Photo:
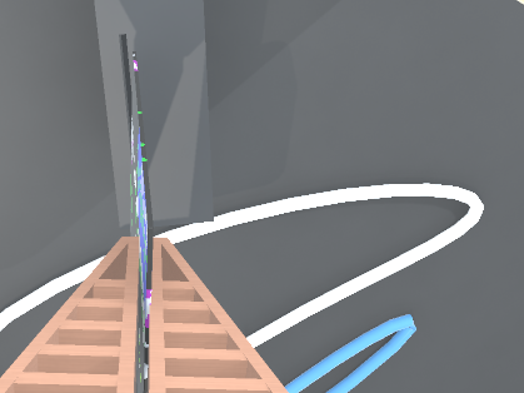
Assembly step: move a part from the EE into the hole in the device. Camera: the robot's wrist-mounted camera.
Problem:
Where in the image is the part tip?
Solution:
[132, 142]

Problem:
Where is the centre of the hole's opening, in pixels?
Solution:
[131, 126]

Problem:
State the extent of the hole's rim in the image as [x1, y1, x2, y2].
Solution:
[119, 35, 142, 207]

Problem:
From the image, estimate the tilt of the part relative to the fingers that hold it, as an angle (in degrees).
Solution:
4

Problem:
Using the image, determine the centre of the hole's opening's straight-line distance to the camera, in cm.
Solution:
20.4 cm

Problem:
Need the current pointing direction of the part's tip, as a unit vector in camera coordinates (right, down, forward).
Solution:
[-0.03, -0.40, 0.92]

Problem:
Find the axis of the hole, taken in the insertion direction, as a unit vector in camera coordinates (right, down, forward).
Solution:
[-0.03, -0.42, 0.91]

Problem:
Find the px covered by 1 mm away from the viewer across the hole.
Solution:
3.2

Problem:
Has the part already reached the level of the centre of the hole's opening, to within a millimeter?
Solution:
No

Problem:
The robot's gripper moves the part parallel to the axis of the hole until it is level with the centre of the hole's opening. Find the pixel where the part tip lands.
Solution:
[132, 136]

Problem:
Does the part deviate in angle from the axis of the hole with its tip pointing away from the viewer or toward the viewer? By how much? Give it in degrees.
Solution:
1 degree away

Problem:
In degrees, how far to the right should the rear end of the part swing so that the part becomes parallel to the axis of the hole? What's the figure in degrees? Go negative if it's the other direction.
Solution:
0

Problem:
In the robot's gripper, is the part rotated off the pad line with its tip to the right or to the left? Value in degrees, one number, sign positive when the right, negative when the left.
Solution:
-3

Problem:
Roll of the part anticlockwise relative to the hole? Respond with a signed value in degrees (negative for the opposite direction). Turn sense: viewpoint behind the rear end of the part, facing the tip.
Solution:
-6

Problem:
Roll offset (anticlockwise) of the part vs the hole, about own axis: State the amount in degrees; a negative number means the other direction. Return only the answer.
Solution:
-6

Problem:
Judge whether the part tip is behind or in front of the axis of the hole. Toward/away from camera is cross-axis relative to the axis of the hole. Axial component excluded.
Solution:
Behind
